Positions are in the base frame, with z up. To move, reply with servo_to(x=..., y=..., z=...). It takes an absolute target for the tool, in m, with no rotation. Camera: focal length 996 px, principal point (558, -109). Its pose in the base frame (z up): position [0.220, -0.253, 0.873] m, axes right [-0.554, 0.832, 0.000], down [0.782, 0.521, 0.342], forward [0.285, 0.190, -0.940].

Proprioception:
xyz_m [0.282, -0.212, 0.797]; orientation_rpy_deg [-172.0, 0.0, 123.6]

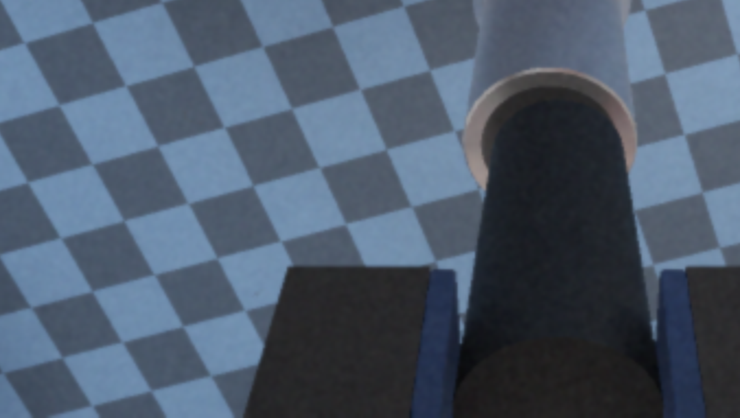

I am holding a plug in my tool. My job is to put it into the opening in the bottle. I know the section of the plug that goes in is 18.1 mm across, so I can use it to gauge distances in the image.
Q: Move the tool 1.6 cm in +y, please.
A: servo_to(x=0.282, y=-0.196, z=0.797)

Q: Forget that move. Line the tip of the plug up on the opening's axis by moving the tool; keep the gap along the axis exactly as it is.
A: servo_to(x=0.285, y=-0.211, z=0.797)

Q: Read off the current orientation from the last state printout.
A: [-172.0, 0.0, 123.6]
